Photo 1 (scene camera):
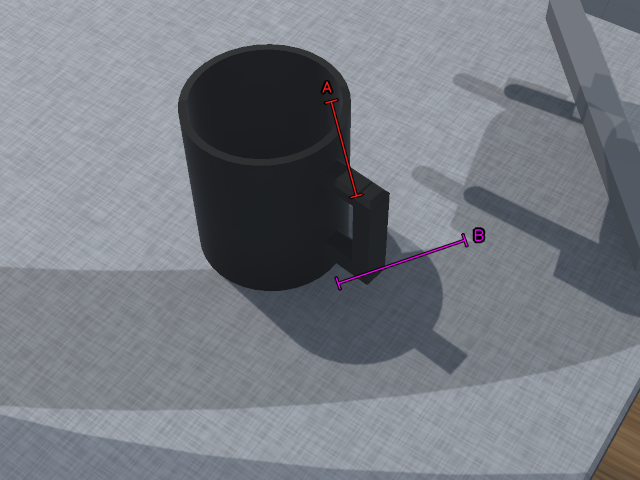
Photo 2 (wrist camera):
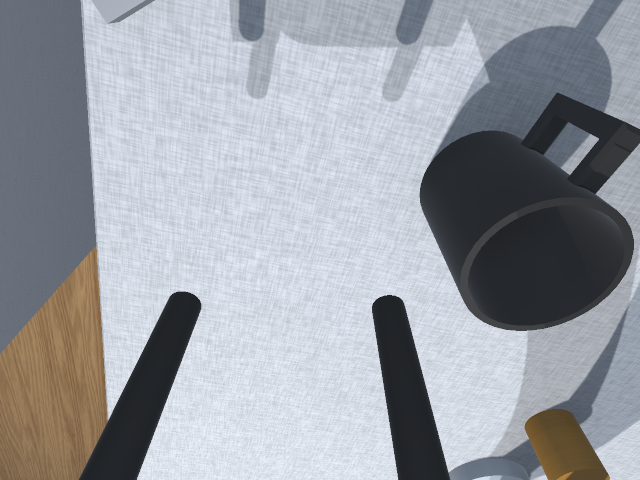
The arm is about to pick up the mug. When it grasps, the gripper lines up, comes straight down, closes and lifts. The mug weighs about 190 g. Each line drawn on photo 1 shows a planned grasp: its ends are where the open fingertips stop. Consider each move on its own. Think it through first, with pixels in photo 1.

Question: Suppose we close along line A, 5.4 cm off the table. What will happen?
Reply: Open fingertips: (331, 101) and (356, 196)
Way in: a finger hits the mug at (348, 172).
Answer: A finger hits the mug on the way in.

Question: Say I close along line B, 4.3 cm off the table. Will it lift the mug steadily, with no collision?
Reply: Open fingertips: (338, 283) and (464, 240)
Way in: clear.
Between the pads: nothing. They close 0.4 cm to the side of it.
Answer: No
